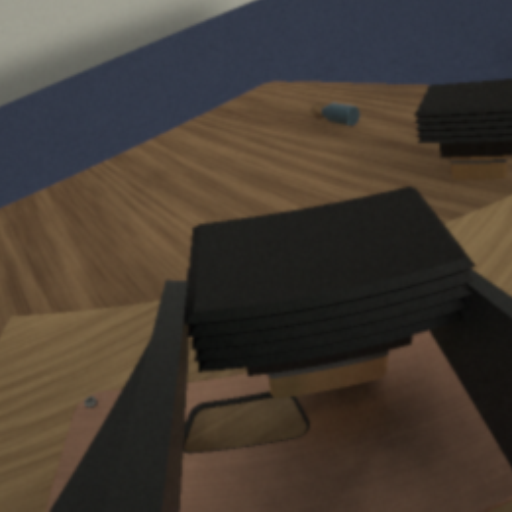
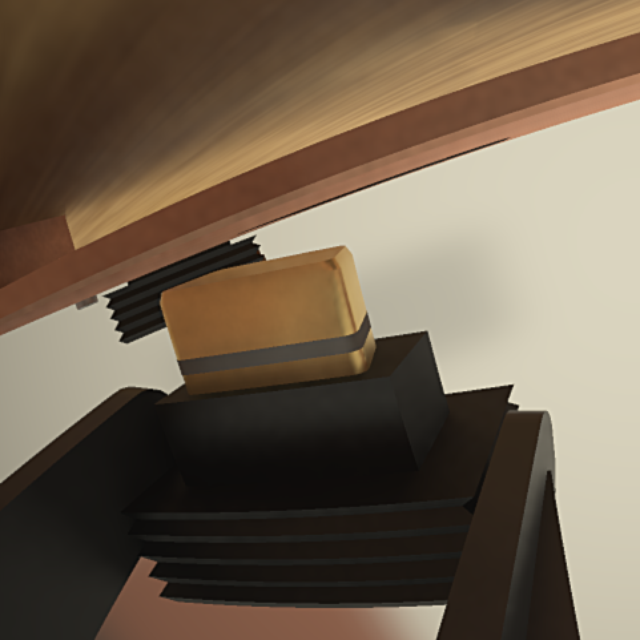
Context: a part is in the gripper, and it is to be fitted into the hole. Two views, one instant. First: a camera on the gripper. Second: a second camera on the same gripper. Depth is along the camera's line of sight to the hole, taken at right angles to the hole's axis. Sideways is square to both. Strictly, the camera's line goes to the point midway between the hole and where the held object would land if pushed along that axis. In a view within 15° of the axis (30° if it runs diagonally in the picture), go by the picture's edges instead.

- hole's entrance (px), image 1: [242, 421]
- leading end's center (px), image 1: [326, 372]
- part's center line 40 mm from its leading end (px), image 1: [321, 259]
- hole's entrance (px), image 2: [379, 182]
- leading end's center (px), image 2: [259, 267]
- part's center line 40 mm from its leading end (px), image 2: [343, 524]
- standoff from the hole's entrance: 5.0 mm
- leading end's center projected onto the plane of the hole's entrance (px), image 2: [246, 232]
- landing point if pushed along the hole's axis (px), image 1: [328, 382]
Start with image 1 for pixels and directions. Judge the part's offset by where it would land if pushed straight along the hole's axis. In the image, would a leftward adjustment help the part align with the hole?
Yes
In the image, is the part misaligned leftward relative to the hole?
No
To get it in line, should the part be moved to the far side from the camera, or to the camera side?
To the camera side, 3.0 mm.
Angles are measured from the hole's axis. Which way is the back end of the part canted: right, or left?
It's canted right.
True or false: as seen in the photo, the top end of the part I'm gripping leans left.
False
